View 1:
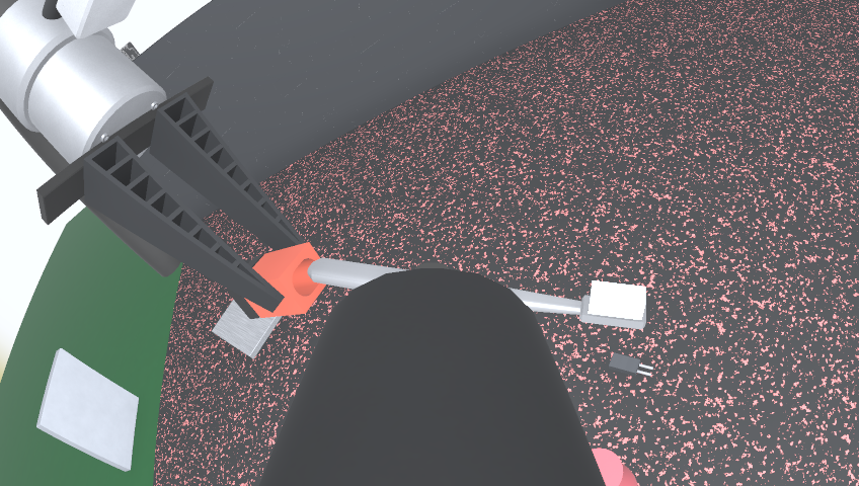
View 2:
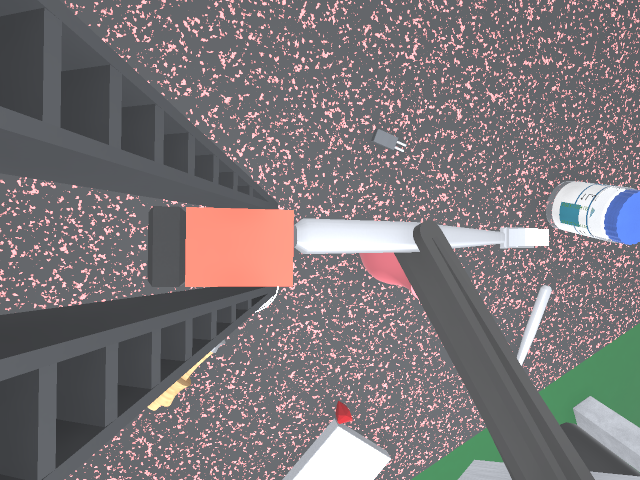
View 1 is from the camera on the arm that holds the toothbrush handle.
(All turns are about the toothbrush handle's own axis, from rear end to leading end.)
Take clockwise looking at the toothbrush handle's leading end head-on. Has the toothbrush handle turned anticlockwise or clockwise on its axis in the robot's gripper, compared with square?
clockwise
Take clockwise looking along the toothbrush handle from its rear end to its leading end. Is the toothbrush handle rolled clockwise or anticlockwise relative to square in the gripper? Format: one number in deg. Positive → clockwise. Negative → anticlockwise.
-20
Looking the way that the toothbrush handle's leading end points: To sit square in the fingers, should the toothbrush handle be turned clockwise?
yes
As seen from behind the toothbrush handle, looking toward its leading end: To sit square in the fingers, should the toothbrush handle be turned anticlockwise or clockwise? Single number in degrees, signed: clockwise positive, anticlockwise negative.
20
